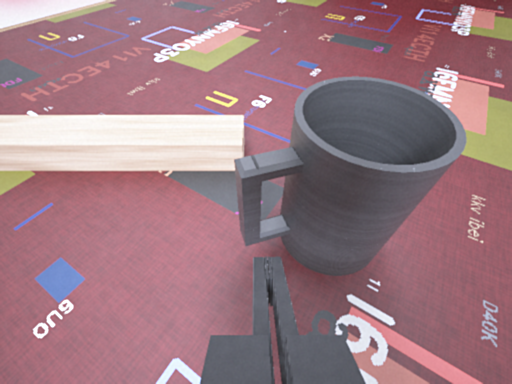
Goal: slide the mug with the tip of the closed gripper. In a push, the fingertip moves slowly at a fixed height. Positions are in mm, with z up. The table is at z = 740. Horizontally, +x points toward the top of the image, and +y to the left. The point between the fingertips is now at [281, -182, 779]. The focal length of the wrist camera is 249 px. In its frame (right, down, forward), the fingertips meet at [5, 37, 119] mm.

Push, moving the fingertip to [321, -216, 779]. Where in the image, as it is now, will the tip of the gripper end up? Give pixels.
[323, 203]

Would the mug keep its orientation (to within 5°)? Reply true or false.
true
